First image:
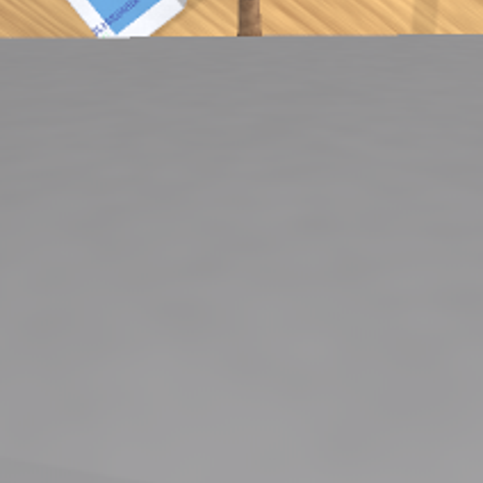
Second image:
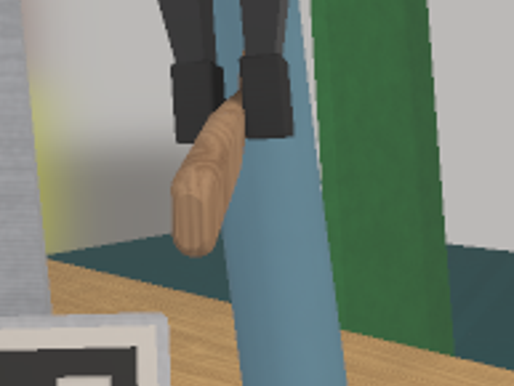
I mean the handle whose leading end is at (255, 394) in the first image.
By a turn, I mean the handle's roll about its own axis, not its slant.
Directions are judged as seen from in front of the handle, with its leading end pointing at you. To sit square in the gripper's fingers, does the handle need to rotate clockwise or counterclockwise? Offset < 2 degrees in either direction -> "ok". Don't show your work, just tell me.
Counterclockwise
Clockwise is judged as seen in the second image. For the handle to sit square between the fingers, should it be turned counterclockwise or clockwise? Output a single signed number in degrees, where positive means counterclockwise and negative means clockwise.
6.2
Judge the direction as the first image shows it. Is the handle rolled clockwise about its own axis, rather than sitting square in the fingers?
No
